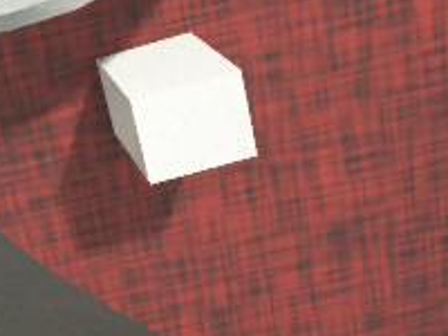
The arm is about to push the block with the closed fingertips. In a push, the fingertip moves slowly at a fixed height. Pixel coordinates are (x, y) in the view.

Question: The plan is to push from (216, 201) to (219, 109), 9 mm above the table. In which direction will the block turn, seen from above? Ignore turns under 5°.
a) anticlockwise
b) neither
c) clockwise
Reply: a
